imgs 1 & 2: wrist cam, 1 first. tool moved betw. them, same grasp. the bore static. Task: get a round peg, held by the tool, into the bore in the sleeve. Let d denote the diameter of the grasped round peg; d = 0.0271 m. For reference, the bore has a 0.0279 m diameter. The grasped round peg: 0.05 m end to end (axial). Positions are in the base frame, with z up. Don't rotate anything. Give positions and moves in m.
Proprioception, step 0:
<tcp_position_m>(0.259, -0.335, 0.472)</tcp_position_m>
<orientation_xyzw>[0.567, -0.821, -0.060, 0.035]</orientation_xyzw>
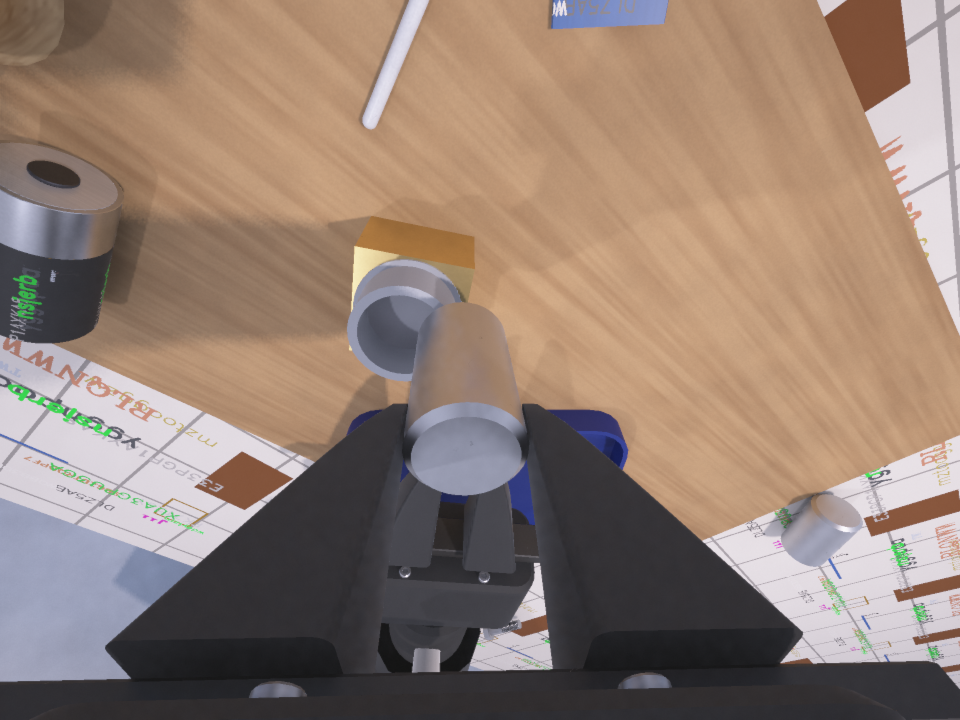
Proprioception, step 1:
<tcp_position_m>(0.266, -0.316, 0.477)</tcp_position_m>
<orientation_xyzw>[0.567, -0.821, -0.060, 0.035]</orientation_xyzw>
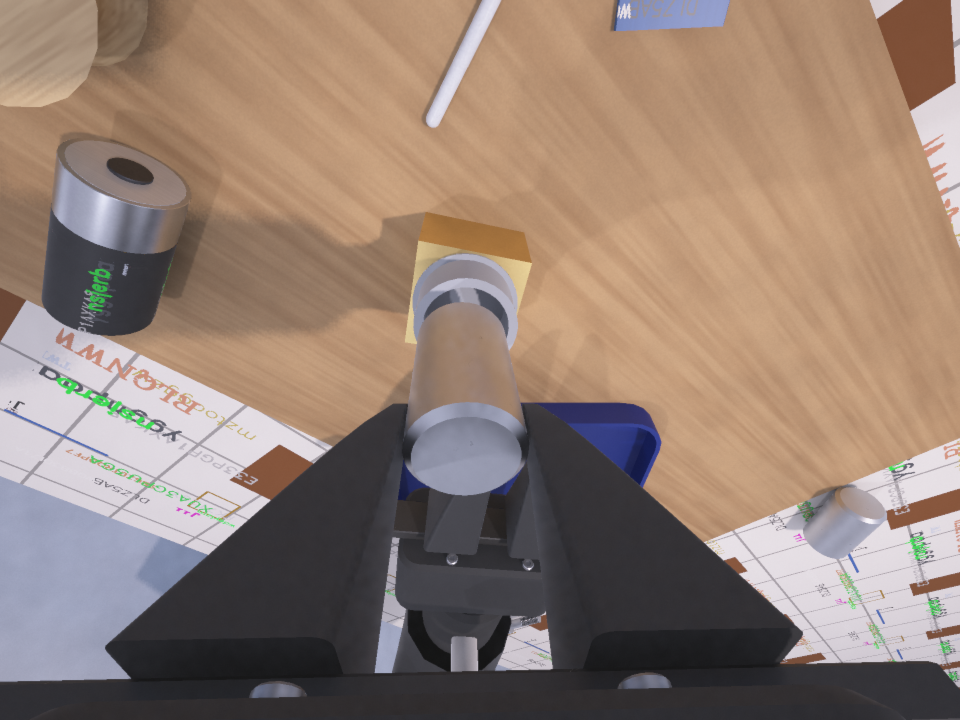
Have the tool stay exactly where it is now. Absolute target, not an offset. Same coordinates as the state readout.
(0.266, -0.316, 0.477)
